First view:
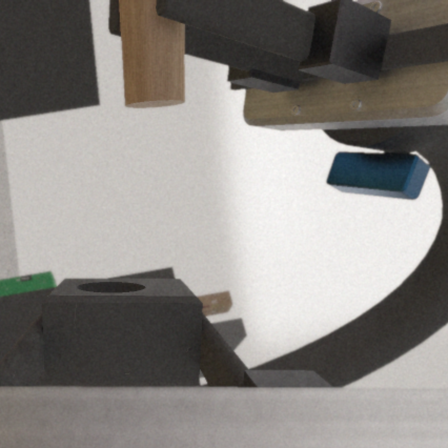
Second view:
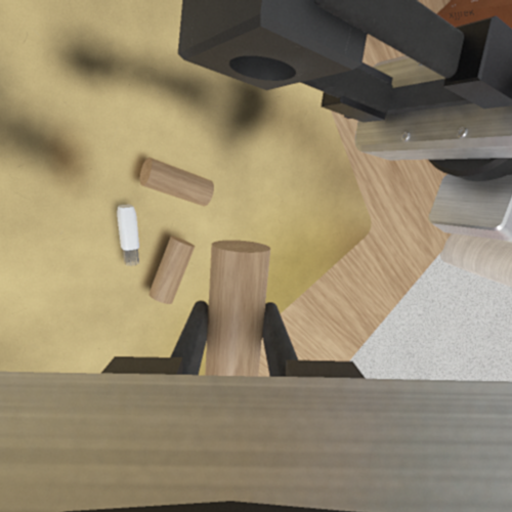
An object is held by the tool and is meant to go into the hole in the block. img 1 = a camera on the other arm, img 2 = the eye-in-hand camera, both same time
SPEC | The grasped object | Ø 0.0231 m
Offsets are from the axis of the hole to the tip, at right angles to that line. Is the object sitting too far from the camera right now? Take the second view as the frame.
No
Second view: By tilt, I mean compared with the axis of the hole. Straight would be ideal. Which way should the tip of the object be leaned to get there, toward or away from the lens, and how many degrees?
Away from the lens, 7°
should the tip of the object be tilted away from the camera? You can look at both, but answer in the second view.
yes
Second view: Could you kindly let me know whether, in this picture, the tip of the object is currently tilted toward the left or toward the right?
The tip is tilted toward the left.
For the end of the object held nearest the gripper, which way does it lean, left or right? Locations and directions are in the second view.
right
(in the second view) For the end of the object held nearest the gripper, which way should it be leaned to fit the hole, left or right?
left
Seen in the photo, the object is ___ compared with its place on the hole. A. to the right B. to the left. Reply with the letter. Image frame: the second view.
A
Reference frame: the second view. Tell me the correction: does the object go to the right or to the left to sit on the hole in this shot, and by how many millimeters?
To the left, 0.8 millimeters
